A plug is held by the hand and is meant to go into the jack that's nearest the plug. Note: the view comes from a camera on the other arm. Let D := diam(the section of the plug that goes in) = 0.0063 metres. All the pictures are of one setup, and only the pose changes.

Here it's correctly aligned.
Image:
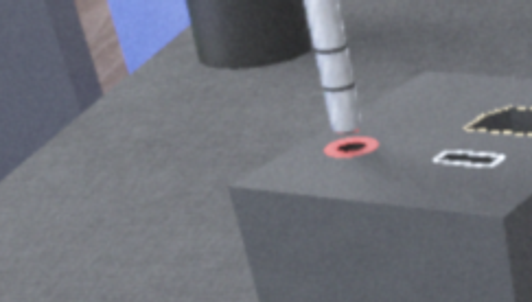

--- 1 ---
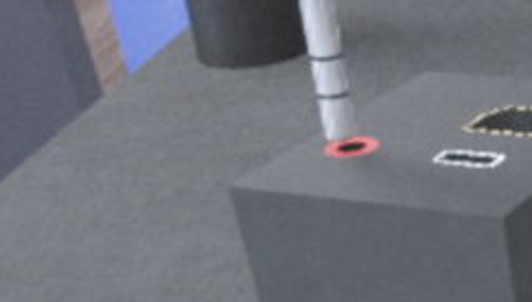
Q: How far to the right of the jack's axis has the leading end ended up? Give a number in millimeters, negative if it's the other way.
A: -1.7
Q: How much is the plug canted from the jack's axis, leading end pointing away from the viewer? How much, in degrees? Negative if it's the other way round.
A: -1
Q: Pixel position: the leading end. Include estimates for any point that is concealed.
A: [341, 138]
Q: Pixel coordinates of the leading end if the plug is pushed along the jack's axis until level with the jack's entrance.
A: [343, 148]

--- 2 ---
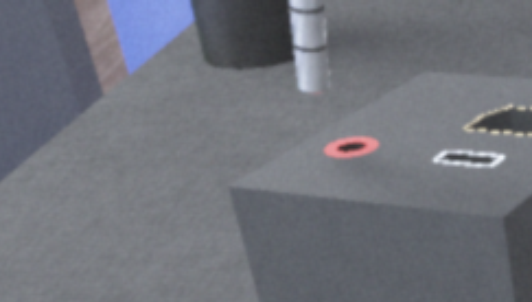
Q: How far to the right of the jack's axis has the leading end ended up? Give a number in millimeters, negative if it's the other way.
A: -4.9
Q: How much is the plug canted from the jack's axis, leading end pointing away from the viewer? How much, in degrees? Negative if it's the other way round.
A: 8
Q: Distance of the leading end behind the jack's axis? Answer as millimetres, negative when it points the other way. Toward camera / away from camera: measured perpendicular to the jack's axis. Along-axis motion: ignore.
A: 2.4
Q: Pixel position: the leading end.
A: [314, 90]
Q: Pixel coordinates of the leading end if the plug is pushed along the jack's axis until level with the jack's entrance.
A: [327, 147]

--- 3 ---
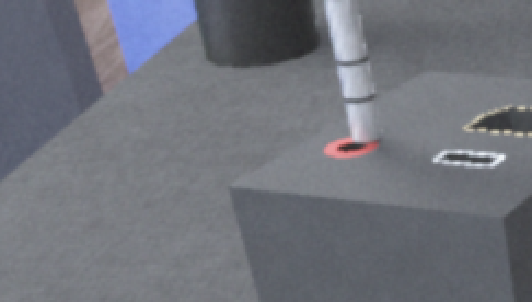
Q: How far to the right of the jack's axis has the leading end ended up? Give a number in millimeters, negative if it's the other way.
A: 3.6
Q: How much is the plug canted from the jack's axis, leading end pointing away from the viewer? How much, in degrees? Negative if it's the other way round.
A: 0
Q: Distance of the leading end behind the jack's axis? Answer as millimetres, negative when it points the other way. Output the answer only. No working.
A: 1.7
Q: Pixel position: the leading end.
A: [368, 141]
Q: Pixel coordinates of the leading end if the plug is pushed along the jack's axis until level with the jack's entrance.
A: [368, 142]

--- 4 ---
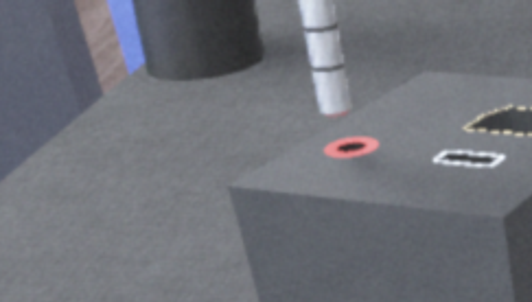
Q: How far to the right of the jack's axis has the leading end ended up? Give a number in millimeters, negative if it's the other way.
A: -1.6
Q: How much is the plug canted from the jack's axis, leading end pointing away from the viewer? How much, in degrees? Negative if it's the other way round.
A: -2
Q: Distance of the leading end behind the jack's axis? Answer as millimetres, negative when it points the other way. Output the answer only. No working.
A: -1.7
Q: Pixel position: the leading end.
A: [336, 113]
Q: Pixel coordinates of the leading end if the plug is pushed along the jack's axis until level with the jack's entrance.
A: [344, 151]

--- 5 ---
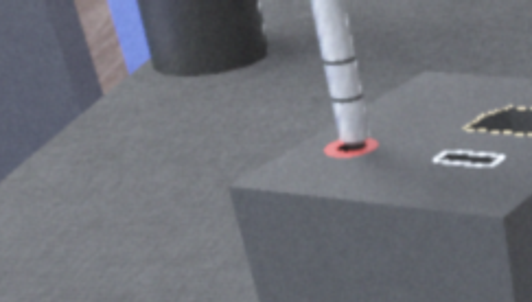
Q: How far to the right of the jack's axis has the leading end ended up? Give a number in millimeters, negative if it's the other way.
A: 1.1
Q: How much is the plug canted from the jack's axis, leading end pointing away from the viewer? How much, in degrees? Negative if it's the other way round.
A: 0
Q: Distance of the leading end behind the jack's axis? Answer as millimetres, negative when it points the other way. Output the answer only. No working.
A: 0.7
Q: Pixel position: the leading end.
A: [356, 141]
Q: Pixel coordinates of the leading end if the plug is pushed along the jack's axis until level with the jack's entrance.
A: [356, 145]

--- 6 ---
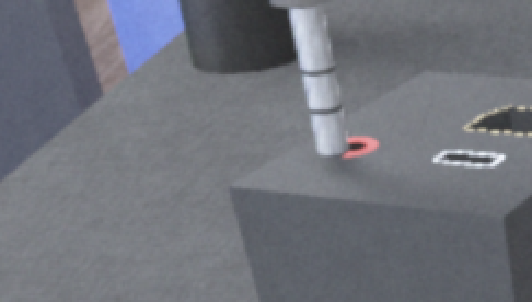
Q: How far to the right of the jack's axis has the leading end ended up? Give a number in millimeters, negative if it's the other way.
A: -3.7
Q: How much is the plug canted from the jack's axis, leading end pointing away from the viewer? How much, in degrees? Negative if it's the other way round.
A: 0
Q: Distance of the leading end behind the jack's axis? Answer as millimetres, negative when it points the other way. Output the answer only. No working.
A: -7.7
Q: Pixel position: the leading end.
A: [334, 154]
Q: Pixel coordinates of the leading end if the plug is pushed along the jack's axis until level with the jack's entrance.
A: [336, 162]

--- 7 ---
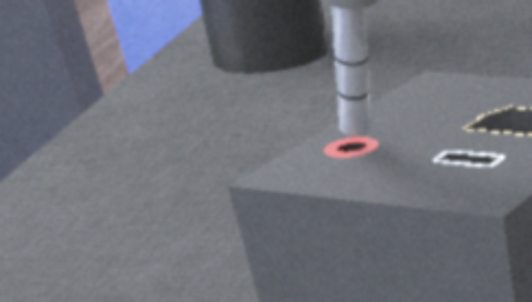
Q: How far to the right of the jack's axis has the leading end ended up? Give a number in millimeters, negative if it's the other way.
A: 1.4
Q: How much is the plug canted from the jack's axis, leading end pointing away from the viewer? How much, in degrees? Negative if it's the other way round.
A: 15
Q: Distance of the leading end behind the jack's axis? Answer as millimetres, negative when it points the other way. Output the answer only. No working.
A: 0.0
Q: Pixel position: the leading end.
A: [355, 131]
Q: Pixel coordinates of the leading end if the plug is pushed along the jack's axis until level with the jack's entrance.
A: [358, 146]
